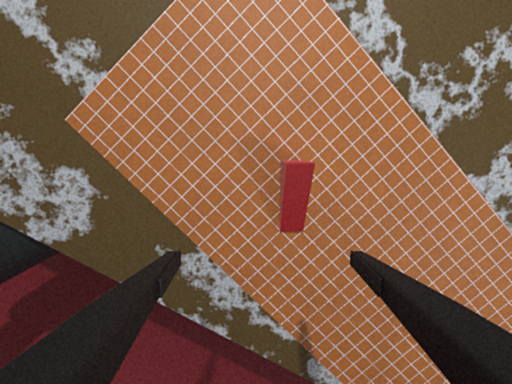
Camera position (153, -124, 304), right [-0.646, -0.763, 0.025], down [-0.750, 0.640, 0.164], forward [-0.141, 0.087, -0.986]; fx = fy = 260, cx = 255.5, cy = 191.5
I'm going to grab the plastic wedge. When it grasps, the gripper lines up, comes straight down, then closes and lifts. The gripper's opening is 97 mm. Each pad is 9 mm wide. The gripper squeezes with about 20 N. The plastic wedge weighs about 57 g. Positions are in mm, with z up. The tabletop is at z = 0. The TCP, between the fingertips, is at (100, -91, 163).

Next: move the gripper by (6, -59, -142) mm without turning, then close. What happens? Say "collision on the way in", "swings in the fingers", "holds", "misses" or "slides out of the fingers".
holds
